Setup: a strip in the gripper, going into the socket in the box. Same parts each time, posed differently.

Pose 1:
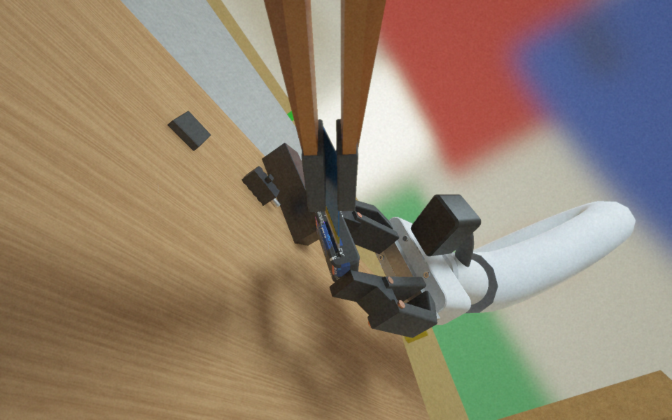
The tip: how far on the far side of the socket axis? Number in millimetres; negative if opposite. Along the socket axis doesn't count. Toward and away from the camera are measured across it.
0
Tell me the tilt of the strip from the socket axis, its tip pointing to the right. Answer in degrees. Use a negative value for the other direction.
0.1
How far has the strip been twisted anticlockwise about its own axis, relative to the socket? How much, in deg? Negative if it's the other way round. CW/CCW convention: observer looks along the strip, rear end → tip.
0.0
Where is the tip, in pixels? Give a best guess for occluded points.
(331, 229)
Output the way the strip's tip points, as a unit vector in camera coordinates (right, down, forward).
[0.02, 0.65, 0.76]
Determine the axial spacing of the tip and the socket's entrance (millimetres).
8

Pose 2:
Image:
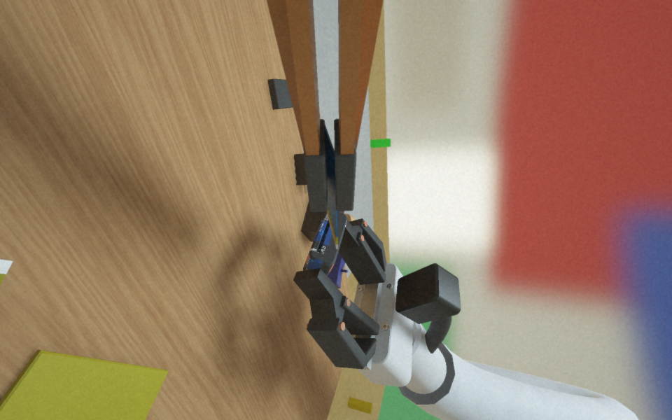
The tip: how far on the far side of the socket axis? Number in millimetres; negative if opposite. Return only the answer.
-8
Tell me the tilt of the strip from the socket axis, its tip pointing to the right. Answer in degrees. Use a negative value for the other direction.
15.9
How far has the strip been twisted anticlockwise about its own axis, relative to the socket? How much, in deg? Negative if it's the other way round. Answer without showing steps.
26.5
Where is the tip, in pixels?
(332, 229)
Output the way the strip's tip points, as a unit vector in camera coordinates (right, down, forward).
[0.02, 0.66, 0.75]
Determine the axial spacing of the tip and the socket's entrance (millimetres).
18

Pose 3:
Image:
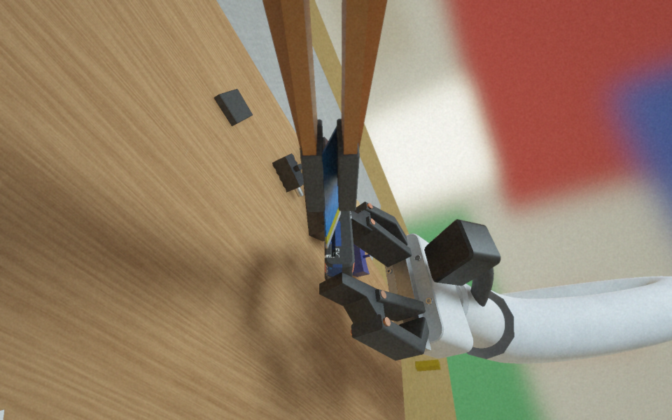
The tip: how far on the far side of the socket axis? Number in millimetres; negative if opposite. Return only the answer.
0
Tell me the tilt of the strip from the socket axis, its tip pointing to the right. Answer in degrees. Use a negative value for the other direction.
2.3
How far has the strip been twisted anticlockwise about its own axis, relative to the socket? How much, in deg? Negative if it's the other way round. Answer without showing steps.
-18.1
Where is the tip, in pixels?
(333, 229)
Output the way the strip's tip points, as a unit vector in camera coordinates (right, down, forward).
[0.02, 0.66, 0.75]
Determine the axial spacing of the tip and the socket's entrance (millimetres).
6

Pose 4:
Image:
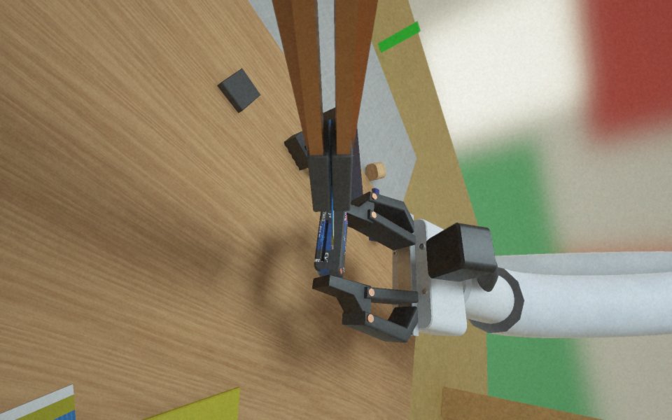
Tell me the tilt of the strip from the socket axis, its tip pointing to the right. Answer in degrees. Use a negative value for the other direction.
-8.6
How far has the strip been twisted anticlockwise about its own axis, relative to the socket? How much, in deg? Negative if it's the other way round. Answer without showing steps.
6.1
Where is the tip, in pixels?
(332, 229)
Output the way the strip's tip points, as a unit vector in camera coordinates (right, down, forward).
[0.02, 0.66, 0.75]
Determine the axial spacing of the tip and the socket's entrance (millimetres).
15

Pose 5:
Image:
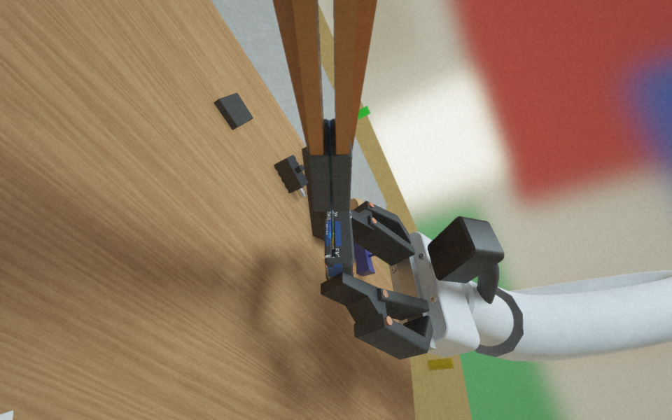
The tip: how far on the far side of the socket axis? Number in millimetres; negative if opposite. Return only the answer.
0
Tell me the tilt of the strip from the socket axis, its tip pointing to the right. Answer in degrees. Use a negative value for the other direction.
0.0
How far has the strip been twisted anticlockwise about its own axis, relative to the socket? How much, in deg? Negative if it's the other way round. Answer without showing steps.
0.0
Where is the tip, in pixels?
(332, 229)
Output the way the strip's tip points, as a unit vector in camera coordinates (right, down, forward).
[0.02, 0.66, 0.75]
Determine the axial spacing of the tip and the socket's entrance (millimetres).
6

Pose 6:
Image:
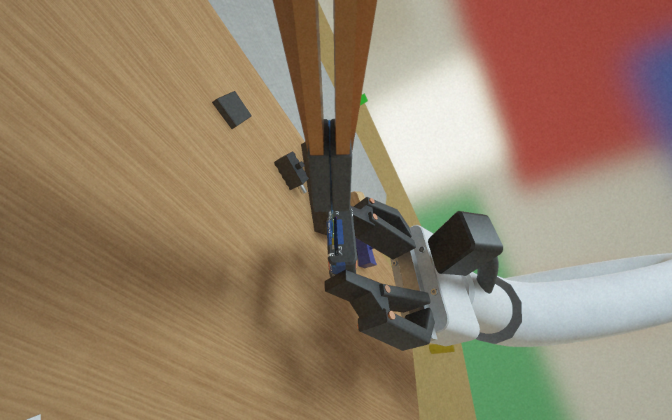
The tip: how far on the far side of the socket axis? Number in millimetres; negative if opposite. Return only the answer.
-2
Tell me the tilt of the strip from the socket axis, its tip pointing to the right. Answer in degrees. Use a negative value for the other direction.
-1.0
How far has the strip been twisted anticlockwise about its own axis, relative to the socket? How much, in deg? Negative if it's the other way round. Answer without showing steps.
-1.1
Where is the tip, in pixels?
(332, 229)
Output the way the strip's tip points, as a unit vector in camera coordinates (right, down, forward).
[0.02, 0.66, 0.75]
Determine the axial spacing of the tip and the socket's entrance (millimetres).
8

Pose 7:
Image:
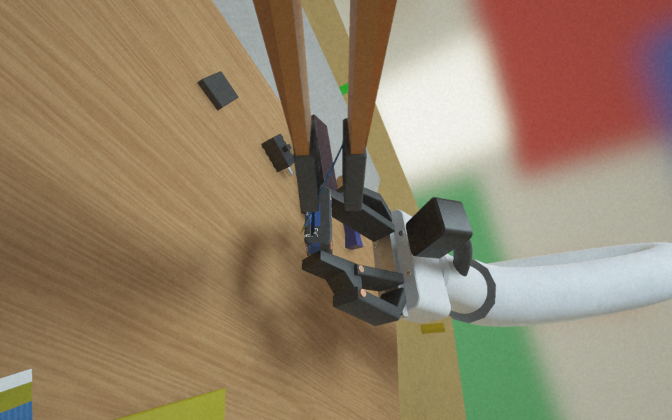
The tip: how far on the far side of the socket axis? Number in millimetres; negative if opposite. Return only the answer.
-5
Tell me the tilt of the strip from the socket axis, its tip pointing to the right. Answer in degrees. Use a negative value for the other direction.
-14.7
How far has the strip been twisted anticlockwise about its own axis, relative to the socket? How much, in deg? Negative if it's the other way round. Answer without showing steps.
-20.0
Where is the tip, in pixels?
(309, 214)
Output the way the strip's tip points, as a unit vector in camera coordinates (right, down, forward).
[-0.26, 0.42, 0.87]
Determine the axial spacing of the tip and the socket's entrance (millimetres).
11

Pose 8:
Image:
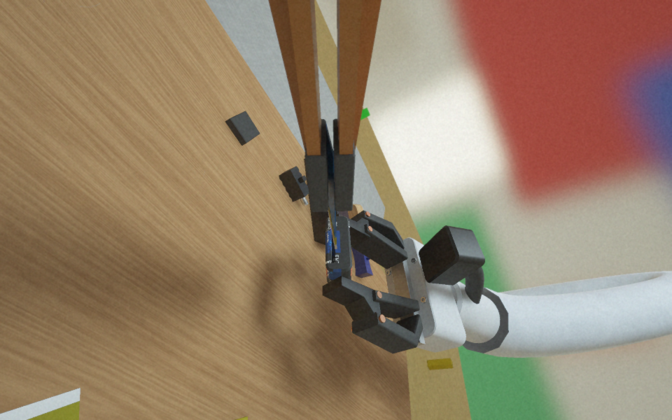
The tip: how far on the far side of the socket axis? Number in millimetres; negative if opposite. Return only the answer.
-8
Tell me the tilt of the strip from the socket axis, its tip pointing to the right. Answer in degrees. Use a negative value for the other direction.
0.0
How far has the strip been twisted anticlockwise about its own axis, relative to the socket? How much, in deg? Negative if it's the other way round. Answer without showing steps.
7.7
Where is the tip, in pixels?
(332, 230)
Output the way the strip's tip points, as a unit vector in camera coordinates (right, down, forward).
[0.02, 0.66, 0.75]
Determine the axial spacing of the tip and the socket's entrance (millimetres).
26
